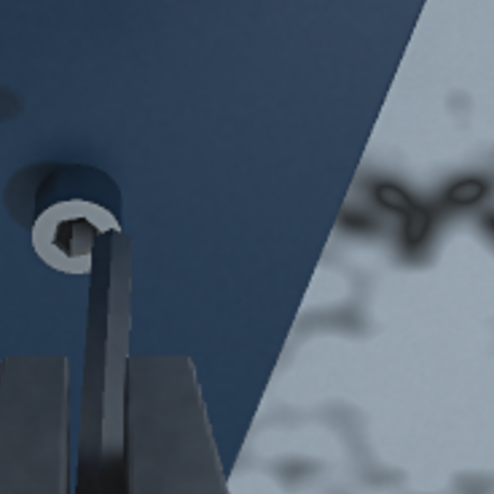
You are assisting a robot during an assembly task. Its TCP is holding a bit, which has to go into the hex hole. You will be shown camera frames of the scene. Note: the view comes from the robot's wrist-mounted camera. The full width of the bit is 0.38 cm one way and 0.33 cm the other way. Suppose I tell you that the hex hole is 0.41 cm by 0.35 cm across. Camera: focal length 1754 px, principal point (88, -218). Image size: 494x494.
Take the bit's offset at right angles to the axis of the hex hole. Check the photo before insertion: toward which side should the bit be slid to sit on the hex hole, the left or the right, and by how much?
The left, 3 mm
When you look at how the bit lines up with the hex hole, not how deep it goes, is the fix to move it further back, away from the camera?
Yes
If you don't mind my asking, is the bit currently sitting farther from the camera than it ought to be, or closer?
closer
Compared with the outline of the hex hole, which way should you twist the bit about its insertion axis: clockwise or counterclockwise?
Twist it clockwise.
